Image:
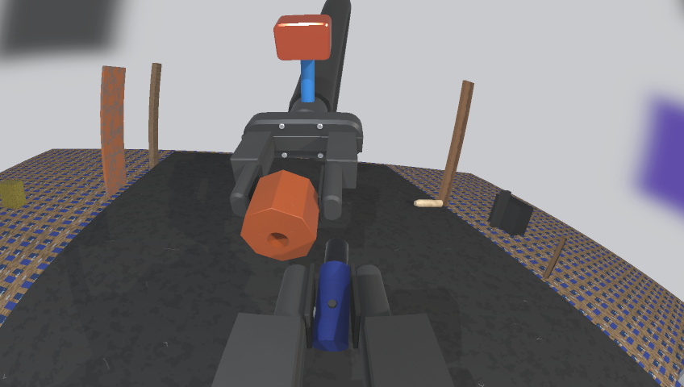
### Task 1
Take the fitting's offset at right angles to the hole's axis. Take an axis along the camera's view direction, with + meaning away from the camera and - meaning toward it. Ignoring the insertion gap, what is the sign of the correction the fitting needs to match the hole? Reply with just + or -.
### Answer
+
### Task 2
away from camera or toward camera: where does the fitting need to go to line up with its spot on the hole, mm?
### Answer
away from camera, 8 mm
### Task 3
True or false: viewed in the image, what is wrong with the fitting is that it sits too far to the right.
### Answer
True
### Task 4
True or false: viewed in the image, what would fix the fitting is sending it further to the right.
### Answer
False
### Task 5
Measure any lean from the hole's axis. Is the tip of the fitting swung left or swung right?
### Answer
It's swung right.
